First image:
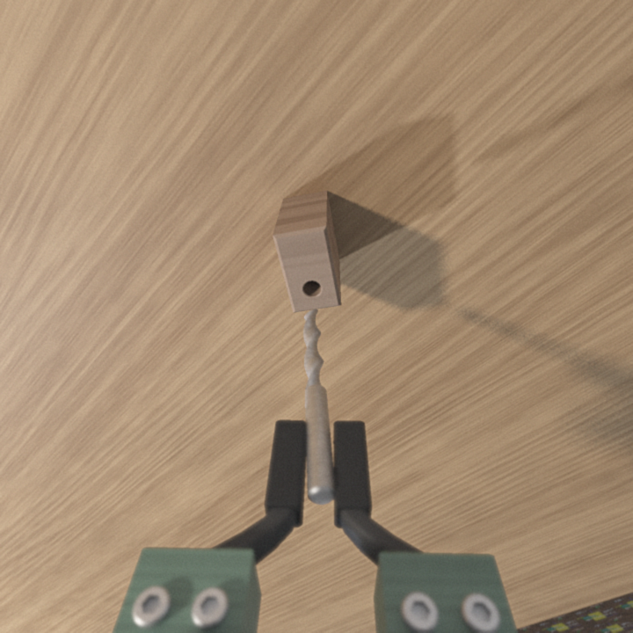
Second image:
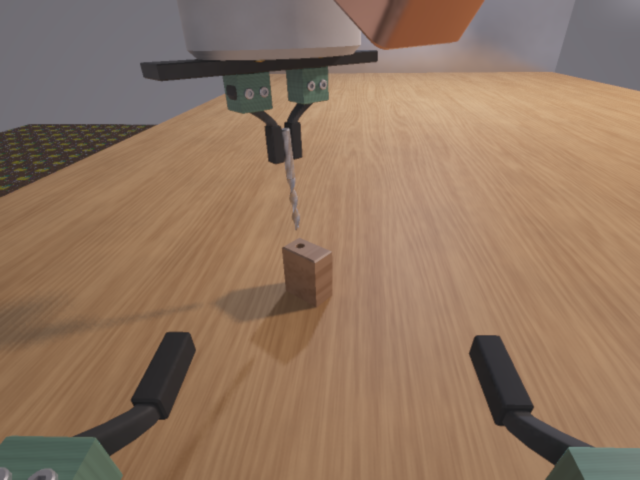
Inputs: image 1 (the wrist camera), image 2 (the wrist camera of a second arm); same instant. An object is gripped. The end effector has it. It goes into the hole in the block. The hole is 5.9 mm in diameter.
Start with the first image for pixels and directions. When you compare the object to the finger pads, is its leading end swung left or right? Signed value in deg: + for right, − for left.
-4
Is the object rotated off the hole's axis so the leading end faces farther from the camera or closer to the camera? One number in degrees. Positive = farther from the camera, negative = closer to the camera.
+1
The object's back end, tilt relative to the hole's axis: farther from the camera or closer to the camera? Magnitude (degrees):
closer, 1 deg
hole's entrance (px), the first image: [312, 289]
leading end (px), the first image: [311, 314]
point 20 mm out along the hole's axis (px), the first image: [309, 323]
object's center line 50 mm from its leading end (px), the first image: [318, 443]
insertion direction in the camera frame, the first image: [0.03, -0.55, 0.83]
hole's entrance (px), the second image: [299, 245]
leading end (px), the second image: [297, 228]
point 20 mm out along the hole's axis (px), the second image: [298, 218]
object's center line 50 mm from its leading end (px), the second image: [287, 151]
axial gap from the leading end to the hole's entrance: 12.1 mm
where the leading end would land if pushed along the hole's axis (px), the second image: [298, 244]
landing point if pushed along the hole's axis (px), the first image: [312, 294]
